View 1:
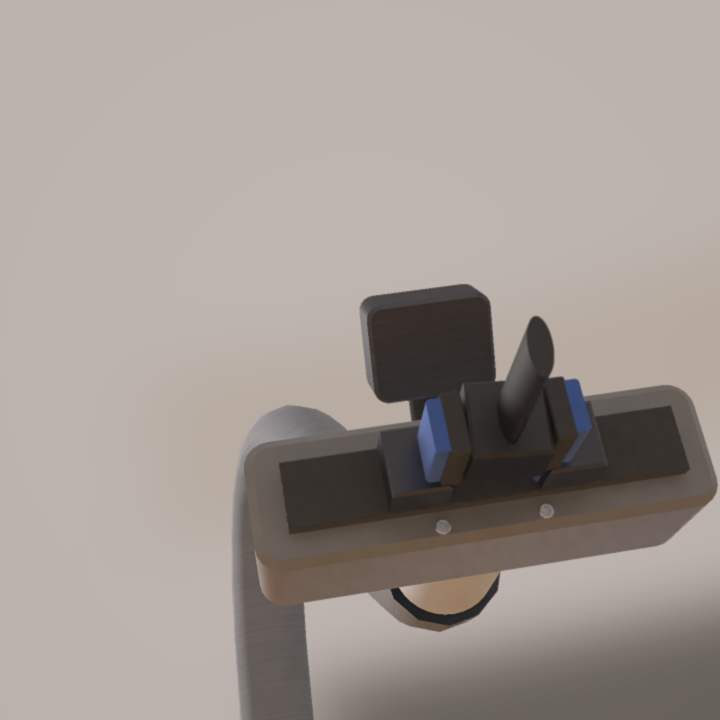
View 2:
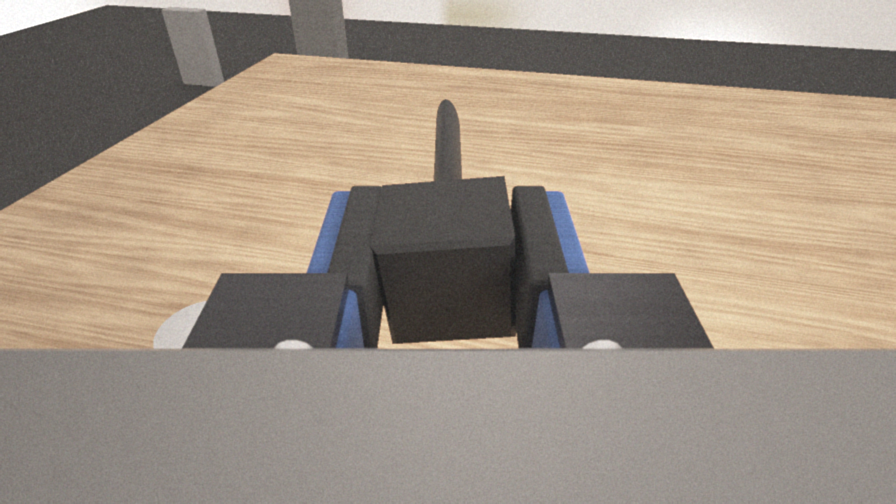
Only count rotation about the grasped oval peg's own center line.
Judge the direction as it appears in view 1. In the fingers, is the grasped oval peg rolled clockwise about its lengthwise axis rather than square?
yes

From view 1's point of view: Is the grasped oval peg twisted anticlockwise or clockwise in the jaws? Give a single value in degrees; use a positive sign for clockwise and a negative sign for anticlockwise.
5

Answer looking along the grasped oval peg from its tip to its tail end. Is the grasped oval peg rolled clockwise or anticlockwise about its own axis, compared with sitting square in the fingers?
clockwise
